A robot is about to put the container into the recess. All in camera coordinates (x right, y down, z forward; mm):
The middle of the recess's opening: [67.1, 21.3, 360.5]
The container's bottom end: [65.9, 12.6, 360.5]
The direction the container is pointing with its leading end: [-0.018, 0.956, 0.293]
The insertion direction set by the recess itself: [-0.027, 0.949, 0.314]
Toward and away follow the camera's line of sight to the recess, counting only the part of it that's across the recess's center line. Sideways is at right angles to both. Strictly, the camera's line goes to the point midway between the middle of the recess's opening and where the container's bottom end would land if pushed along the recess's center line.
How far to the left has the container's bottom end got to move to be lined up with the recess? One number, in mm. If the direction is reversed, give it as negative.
-2
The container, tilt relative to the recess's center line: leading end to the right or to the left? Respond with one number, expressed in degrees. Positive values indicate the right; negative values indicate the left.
1
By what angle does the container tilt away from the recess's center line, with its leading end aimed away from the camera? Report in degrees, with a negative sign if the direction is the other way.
-1
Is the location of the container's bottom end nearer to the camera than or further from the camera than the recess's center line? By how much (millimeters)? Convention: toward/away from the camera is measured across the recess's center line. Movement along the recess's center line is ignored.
Further, 2 mm
